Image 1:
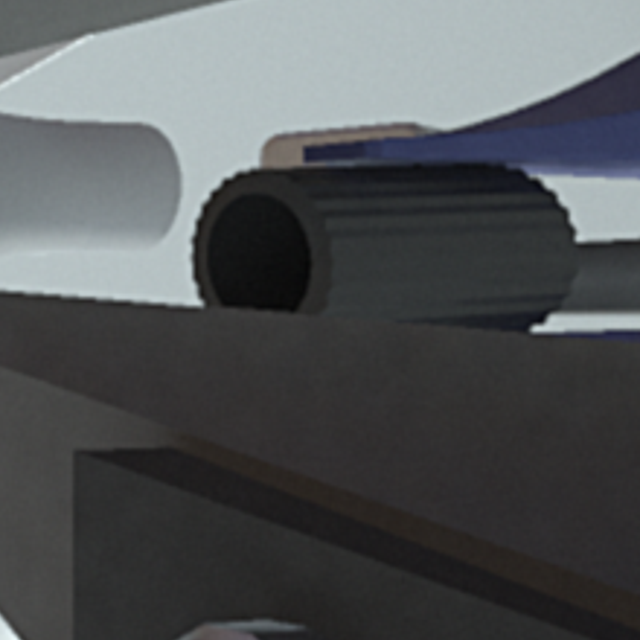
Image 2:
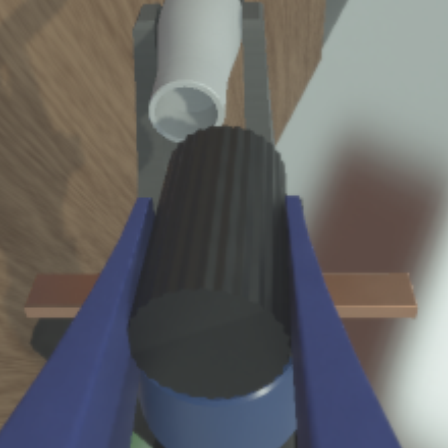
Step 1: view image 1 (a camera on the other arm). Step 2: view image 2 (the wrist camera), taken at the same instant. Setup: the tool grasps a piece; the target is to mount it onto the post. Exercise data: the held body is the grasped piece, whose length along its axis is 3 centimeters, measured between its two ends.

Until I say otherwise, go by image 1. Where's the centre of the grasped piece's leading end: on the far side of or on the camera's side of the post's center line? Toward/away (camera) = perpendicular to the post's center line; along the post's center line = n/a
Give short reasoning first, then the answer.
Image 1: leading end at [255, 260], post at [138, 188]
Image 2: leading end at [226, 173], post at [186, 113]
Let g be the gap along the axis, d the offset away from image 1's camera, and s the offset downward in image 1
s ≈ 7.8 mm
In image 1 it looks 11.9 mm out along the axis: 0.8 g - 0.6 d + 0.02 s = 11.9
In image 2 it looks 8.8 mm out along the axis: 0.59 g - 0.78 d - 0.18 s = 8.8
Solving: g = 11.3 mm, d = -4.6 mm
Final answer: Camera's side

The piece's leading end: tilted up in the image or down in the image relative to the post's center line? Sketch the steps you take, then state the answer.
Leading end at [255, 260]
30 mm back along its center line: [482, 250]
If it were straight, that would be at [482, 261]
The difference has a component of 11.1 px up in the image
At about 8.7 px/mm, that's 11.1 / 8.7 = 1.3 mm
Its tail end leans asin(1.3 / 30) = 2° that way, so its leading end points down in the image
Final answer: Down

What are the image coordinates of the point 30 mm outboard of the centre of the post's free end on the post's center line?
[366, 192]

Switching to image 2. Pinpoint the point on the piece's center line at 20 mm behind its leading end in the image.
[215, 273]

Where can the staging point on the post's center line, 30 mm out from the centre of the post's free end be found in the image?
[164, 243]

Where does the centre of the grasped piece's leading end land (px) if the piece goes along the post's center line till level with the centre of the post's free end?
[228, 131]

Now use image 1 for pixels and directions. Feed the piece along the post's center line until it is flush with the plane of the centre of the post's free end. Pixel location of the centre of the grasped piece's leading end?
[163, 259]
